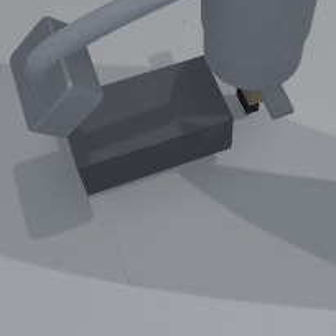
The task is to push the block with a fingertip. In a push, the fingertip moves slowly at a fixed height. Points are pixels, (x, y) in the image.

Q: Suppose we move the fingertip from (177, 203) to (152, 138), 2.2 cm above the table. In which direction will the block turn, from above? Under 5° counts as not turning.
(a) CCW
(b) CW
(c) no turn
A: c
